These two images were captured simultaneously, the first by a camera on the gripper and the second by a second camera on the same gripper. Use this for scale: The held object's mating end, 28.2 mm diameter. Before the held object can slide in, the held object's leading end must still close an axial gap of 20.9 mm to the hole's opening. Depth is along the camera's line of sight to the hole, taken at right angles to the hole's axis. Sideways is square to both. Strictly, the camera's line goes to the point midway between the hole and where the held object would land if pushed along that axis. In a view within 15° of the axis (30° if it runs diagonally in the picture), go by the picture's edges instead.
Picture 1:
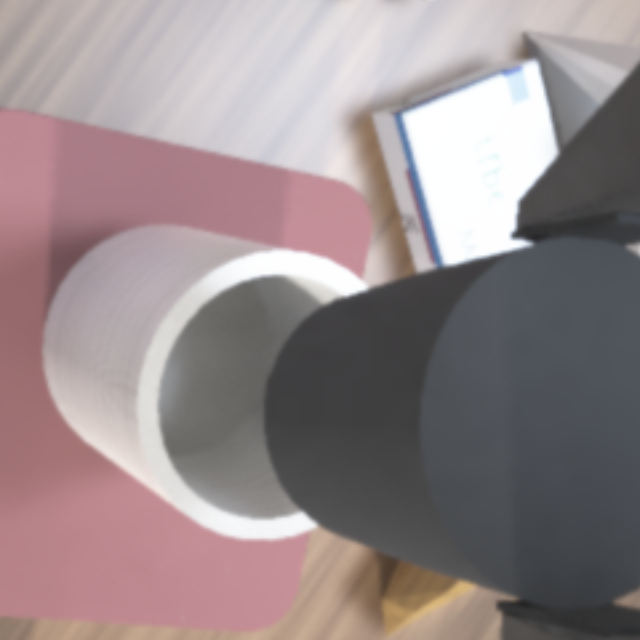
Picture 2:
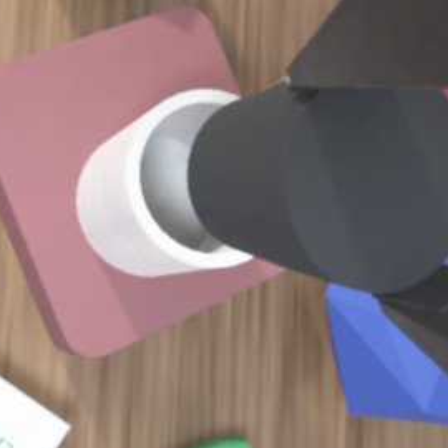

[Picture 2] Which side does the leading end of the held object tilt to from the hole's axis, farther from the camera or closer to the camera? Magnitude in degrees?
closer, 1°
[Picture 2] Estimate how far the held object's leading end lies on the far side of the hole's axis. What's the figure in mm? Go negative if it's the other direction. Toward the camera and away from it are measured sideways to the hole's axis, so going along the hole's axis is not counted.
-1.4
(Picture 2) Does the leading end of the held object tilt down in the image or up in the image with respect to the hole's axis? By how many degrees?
up, 10°
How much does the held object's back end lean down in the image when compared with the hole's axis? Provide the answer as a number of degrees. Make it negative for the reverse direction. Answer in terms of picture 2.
10
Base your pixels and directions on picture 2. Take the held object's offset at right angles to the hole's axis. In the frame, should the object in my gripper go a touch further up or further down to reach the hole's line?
up
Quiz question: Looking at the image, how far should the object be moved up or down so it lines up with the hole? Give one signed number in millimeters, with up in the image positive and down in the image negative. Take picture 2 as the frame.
+2.4 mm
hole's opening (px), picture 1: (276, 398)
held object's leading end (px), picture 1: (378, 416)
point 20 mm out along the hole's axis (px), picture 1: (356, 435)
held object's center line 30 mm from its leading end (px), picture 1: (556, 422)
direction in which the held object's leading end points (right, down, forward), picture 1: [-0.41, -0.02, 0.91]
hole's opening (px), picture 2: (212, 177)
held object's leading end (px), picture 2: (257, 174)
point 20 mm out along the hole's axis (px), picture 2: (257, 159)
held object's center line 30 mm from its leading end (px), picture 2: (369, 178)
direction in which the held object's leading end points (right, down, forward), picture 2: [-0.41, -0.02, 0.91]
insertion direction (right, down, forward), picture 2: [-0.33, 0.14, 0.93]
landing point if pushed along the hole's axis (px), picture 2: (210, 191)
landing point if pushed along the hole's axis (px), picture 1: (291, 380)
